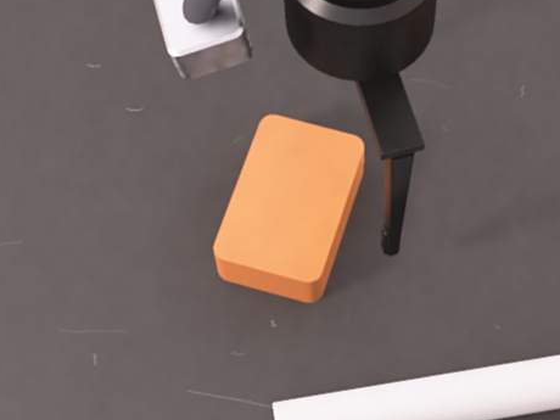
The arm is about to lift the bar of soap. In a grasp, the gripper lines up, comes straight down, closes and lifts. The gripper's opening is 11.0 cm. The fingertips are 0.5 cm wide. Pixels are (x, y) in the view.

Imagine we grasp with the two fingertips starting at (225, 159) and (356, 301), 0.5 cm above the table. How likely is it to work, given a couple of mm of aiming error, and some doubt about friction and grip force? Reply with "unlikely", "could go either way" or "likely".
likely
